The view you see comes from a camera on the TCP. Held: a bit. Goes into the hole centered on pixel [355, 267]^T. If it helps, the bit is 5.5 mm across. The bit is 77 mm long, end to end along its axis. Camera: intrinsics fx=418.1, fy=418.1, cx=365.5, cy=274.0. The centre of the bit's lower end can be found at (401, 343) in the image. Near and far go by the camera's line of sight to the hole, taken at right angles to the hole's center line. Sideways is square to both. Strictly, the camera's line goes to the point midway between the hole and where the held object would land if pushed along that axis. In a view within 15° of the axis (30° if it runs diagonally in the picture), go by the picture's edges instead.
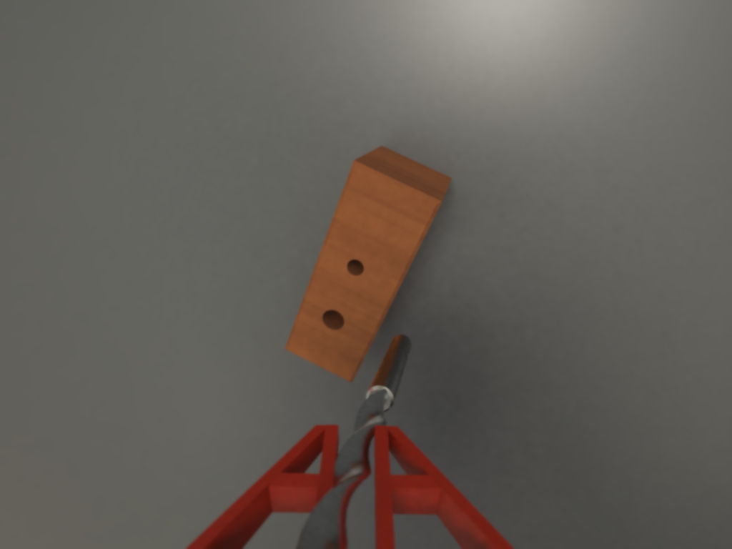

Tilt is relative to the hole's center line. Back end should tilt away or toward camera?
away
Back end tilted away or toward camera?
toward
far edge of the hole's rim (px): (352, 274)
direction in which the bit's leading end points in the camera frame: [0.21, -0.16, 0.97]
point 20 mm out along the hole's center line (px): (335, 293)
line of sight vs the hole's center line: 28 degrees
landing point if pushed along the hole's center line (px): (415, 302)
